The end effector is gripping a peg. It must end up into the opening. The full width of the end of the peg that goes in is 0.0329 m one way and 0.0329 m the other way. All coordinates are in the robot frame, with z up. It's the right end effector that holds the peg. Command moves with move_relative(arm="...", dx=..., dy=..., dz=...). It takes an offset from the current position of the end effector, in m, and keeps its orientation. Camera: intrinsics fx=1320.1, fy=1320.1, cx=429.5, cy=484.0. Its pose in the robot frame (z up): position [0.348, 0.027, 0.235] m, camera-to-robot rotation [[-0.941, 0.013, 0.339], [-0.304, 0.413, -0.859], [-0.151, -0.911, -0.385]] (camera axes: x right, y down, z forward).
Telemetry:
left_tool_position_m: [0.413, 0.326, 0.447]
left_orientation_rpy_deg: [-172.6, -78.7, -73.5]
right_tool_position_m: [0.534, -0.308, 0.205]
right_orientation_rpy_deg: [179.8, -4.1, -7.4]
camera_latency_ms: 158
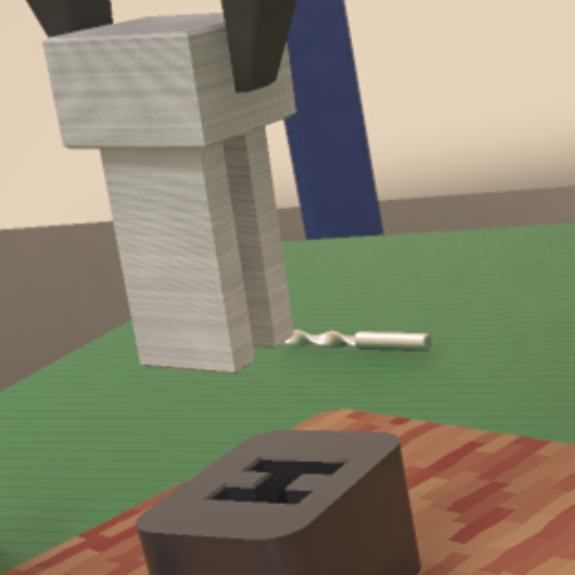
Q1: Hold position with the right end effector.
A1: move_relative(arm="right", dx=0.000, dy=0.000, dz=0.000)
